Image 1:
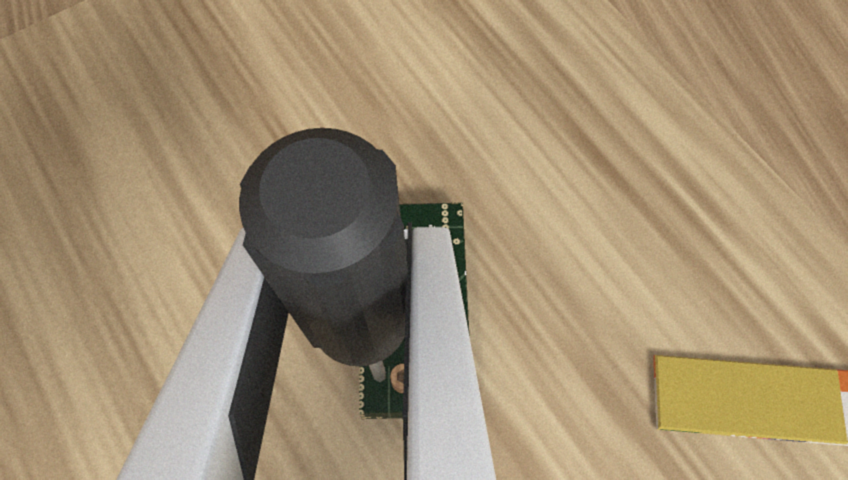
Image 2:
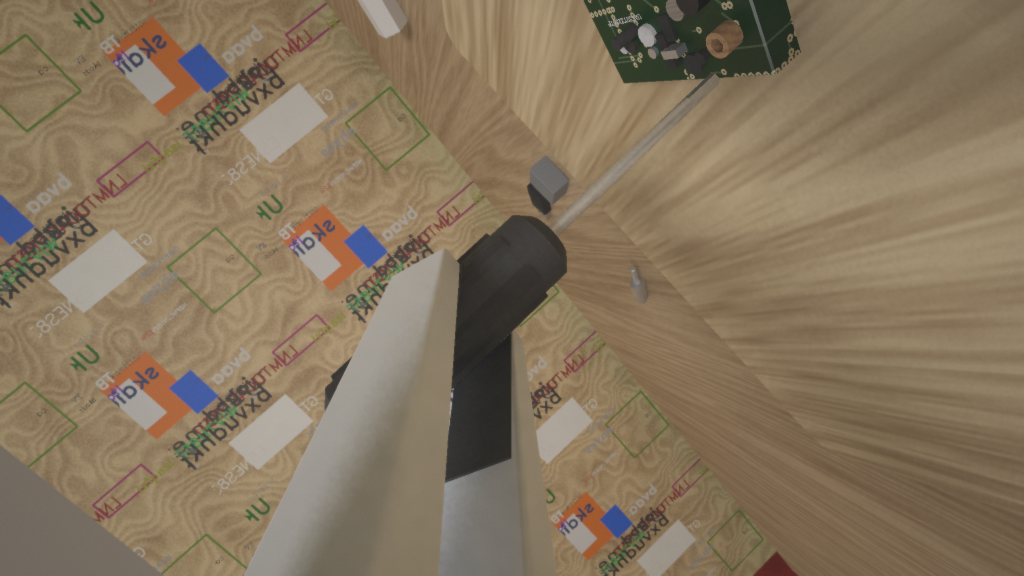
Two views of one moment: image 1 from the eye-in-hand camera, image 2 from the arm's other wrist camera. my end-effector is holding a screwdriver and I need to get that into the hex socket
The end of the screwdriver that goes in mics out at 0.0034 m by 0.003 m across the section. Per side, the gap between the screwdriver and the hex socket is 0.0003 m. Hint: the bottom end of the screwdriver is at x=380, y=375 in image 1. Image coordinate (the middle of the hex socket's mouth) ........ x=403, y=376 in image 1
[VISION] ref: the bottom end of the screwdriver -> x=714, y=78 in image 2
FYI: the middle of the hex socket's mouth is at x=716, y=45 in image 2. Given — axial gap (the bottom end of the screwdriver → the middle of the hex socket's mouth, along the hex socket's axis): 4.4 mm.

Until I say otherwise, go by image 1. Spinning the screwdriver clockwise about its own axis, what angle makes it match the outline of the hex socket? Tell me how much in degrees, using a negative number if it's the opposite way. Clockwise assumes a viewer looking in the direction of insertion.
-1

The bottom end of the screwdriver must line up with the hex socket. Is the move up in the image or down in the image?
Up

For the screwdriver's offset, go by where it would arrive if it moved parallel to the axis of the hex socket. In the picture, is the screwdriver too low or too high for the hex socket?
It's too low in the picture.

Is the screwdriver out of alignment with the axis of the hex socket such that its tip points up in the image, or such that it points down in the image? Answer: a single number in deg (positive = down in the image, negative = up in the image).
-3

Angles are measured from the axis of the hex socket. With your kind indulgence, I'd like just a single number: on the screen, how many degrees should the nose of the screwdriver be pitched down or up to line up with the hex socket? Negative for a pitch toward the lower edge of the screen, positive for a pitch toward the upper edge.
-3°

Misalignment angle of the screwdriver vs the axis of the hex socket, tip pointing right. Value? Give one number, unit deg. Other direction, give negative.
0

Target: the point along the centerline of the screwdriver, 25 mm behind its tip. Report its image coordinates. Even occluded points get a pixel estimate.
x=373, y=356

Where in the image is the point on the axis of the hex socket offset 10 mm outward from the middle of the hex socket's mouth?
x=402, y=367

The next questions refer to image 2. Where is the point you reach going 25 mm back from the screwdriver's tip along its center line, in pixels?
x=647, y=142

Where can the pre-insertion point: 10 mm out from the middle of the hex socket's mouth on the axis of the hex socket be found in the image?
x=688, y=70

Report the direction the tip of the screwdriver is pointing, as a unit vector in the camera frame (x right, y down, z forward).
[0.72, -0.68, 0.15]

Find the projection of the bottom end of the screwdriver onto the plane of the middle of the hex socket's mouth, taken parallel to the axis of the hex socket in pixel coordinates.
x=727, y=67

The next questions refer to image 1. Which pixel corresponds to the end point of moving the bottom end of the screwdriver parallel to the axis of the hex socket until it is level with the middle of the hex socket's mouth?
x=380, y=379

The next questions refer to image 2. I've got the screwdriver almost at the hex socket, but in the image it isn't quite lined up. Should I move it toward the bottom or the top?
top

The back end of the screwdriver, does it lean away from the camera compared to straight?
No

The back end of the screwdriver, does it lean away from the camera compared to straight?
No
